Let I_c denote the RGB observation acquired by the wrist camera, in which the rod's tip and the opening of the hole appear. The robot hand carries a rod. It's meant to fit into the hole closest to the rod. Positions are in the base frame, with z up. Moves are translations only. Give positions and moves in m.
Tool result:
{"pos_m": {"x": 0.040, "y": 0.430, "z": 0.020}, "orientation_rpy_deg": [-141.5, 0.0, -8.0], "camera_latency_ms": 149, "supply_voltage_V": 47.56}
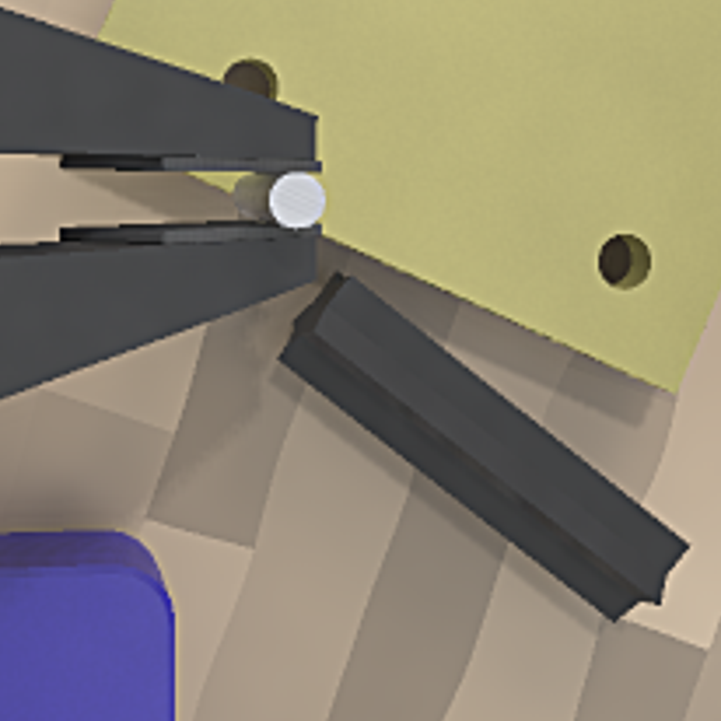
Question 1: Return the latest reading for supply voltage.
47.56 V
